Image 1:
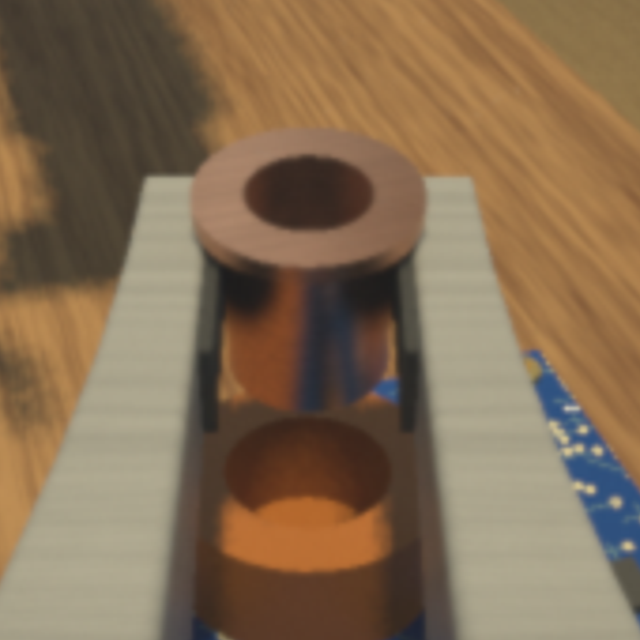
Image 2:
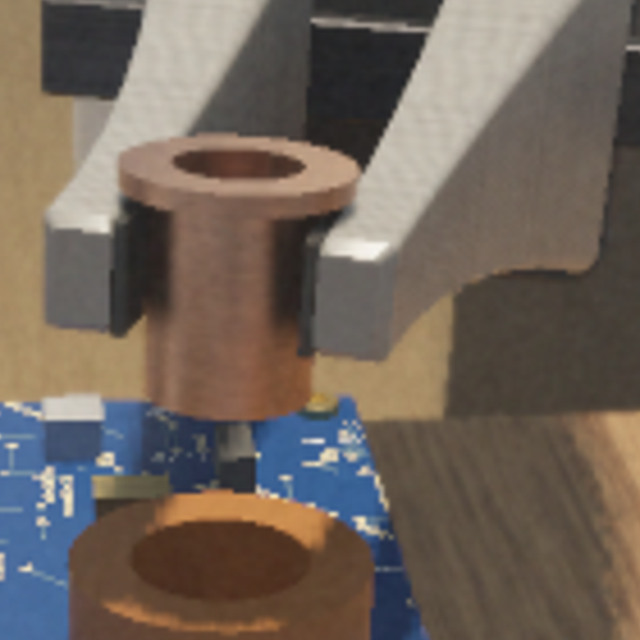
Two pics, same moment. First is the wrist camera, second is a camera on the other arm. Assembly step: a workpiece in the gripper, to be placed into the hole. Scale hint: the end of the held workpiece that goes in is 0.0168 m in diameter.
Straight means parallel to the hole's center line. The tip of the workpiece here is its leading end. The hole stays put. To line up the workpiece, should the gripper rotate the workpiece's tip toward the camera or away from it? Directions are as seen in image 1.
Rotate the tip 4.9° toward the camera.
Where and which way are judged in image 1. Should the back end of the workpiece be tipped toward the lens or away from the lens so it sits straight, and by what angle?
Away from the lens, 4.9°
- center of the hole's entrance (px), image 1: (308, 469)
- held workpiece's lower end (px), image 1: (308, 356)
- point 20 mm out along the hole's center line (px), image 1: (310, 326)
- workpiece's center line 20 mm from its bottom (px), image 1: (308, 200)
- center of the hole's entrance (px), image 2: (220, 558)
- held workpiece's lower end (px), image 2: (227, 392)
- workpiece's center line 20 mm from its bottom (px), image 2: (237, 175)
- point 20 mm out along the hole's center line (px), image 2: (224, 366)
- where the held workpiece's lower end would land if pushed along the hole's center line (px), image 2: (224, 554)
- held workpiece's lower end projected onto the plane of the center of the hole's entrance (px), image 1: (307, 476)
